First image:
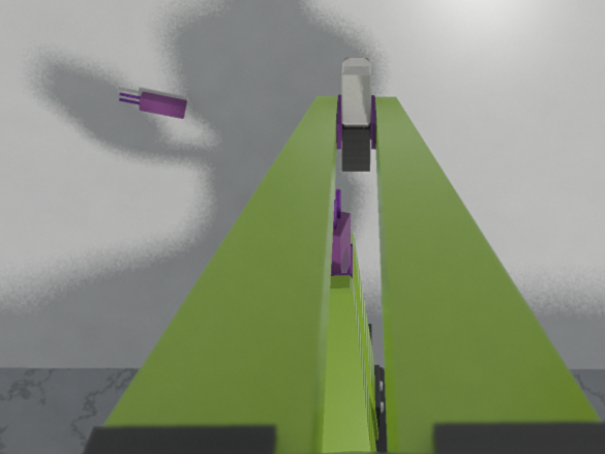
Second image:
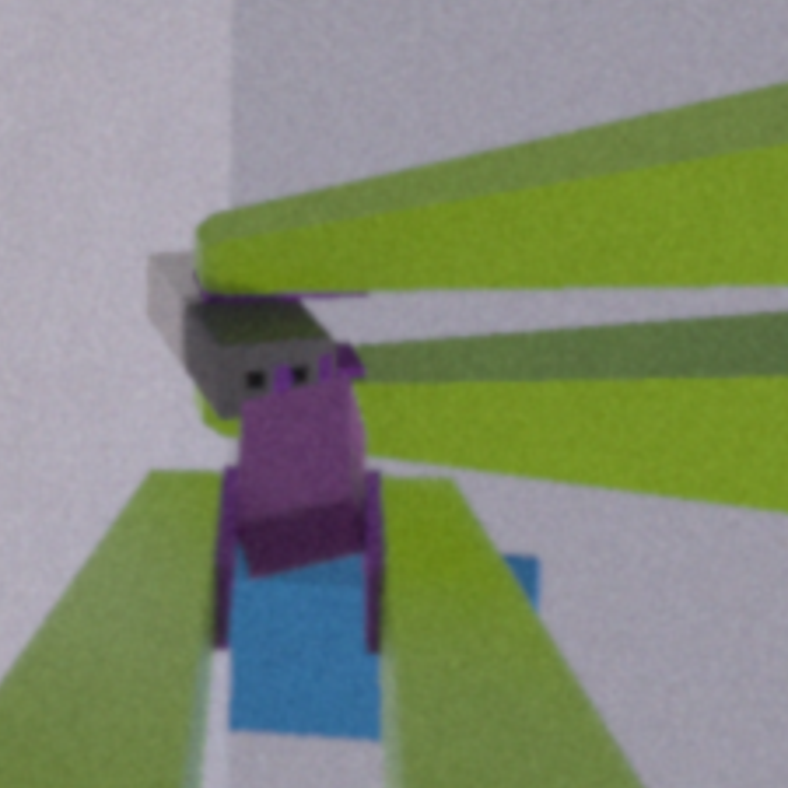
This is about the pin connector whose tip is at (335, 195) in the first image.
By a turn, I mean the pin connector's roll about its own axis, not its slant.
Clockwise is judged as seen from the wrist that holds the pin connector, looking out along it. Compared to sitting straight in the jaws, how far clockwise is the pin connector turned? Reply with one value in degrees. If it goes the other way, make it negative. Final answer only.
-17

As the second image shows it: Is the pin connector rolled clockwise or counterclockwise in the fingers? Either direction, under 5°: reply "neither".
Counterclockwise

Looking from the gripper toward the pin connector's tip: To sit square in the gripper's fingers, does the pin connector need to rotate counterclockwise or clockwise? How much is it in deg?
17° clockwise

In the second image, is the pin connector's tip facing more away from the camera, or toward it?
Away

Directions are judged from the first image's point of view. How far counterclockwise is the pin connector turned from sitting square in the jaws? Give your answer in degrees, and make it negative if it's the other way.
-17
